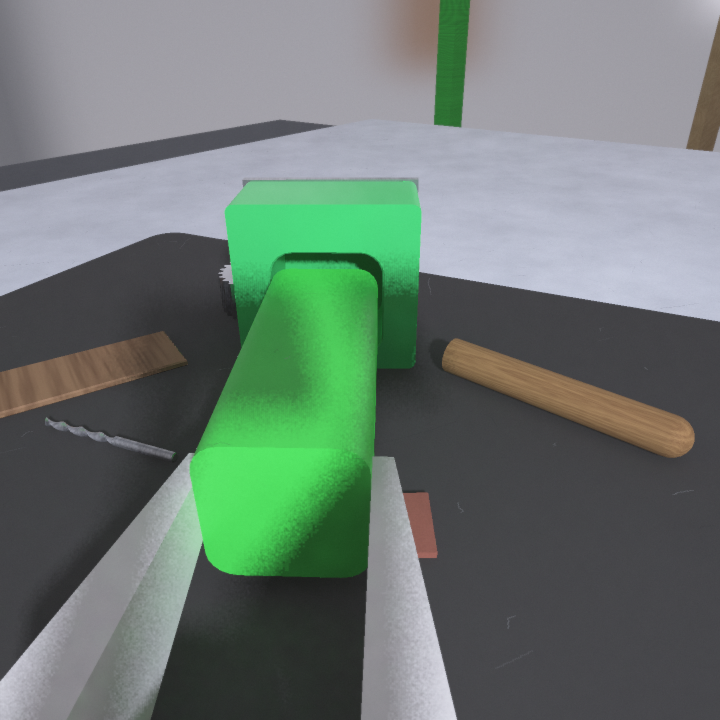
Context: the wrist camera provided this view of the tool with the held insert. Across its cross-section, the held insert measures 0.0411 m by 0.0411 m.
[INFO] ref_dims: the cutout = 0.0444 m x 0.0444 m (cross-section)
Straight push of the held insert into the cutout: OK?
Yes. It's lined up and straight, so slide it straight in.
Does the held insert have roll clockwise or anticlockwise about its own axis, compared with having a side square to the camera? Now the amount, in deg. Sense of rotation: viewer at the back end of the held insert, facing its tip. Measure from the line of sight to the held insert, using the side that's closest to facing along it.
anticlockwise, 13°
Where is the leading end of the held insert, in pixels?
(325, 318)
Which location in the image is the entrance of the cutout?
(327, 306)
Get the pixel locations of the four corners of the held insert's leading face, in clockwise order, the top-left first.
(269, 268), (377, 269), (377, 363), (277, 362)
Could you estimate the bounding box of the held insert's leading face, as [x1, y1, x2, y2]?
[269, 268, 377, 363]
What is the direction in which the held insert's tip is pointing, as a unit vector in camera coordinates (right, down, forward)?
[0.04, -0.50, 0.87]
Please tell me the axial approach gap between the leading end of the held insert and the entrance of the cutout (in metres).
0.0091 m
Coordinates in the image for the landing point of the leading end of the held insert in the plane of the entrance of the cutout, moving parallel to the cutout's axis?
(327, 308)
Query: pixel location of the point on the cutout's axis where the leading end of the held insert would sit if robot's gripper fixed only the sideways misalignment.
(325, 315)
